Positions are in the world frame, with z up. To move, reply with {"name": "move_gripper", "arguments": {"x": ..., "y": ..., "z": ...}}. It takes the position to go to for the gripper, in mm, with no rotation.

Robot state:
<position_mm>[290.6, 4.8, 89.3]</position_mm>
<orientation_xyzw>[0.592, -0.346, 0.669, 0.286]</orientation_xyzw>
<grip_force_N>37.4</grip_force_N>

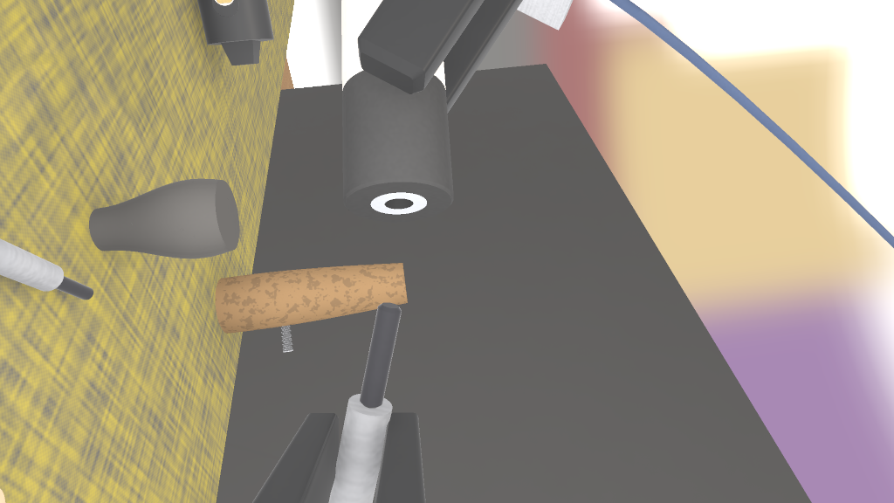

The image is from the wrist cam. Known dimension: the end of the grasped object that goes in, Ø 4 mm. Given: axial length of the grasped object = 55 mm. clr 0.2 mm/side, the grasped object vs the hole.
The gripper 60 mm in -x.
{"name": "move_gripper", "arguments": {"x": 230.6, "y": 4.8, "z": 89.3}}
